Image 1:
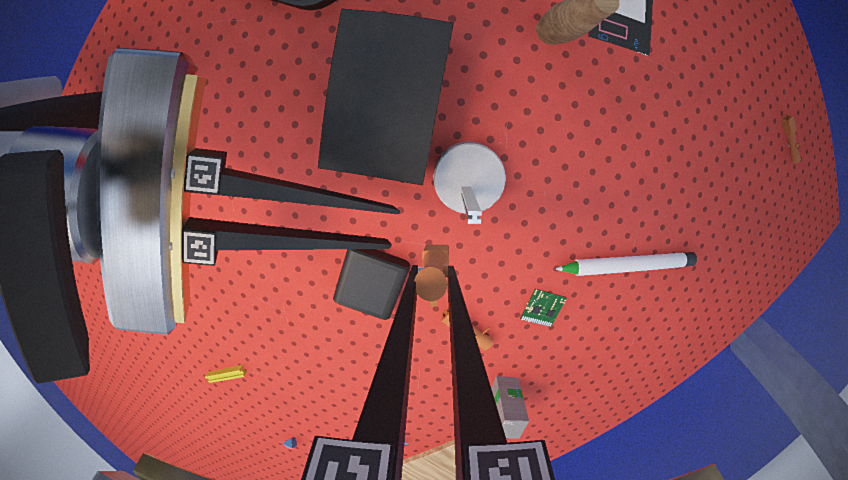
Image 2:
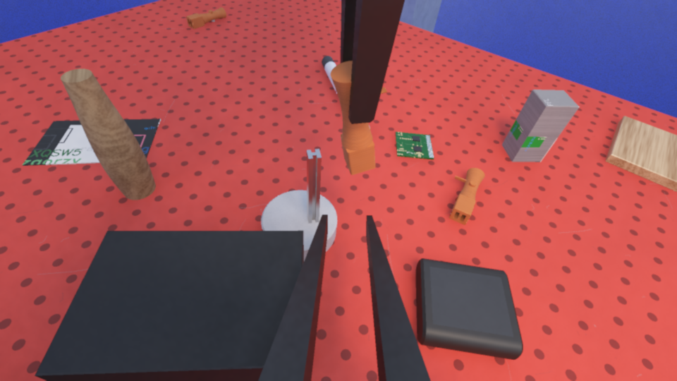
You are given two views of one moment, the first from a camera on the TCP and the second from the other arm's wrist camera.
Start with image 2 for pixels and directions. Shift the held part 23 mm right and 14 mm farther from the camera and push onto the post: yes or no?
No. That move goes the wrong way. Tilt the held part's rear end 11° right and 7° farther from the camera, pivoting on its leading end. Turn it 3° clockwise, as seen from its rear end. Shift the held part 23 mm left and 14 mm farther from the camera. Then guide it straight on.

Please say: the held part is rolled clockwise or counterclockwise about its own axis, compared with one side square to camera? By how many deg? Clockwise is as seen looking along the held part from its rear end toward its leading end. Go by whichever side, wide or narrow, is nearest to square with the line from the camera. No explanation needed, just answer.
13° counterclockwise
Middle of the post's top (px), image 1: (474, 217)
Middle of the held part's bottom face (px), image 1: (437, 255)
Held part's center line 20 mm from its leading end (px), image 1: (435, 265)
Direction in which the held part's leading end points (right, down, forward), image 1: [0.09, -0.17, 0.98]
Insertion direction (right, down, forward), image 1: [0.03, -0.37, 0.93]
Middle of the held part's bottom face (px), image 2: (359, 162)
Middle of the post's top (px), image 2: (314, 153)
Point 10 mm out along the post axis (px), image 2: (314, 138)
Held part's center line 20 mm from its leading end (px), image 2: (356, 132)
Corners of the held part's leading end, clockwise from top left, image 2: (343, 157), (367, 150), (376, 168), (351, 175)
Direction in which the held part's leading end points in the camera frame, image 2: [0.12, 0.58, 0.80]
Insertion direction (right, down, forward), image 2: [-0.07, 0.67, 0.74]
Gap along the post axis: 9 mm
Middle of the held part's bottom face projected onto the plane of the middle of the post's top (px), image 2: (357, 176)
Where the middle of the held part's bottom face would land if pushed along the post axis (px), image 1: (437, 248)
